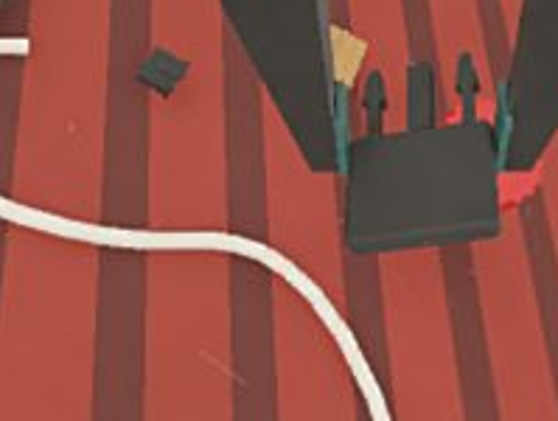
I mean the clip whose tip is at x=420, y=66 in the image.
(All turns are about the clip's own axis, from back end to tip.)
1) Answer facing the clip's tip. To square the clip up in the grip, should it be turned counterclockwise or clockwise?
counterclockwise
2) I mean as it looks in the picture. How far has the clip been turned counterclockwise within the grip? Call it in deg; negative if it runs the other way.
17
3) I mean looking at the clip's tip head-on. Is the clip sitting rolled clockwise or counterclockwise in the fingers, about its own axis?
clockwise
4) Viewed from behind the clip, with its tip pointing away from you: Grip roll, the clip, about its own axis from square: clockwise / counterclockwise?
counterclockwise
